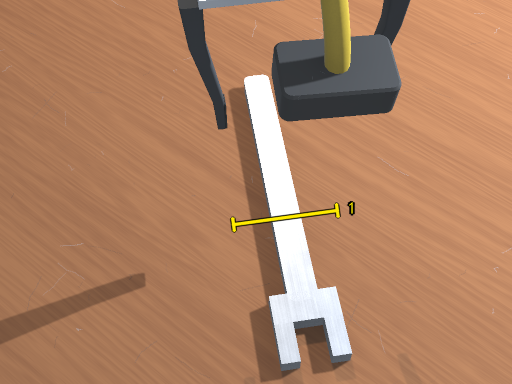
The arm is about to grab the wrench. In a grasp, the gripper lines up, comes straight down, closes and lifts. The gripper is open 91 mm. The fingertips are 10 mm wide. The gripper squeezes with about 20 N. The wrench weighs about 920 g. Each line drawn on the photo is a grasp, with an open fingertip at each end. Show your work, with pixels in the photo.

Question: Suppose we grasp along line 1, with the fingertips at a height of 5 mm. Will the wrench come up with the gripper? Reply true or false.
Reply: Open fingertips: (233, 224) and (337, 210)
Way in: clear.
The fingers overlap it by 9 mm from their tips.
Width at the pads: 23 mm
Once gripped, the pads press on it head-on.
Weight: about 920 g
Center of mass: (284, 215), 1 mm horizontally from the middle of where it's gripped
The pads can hold that.
Answer: true
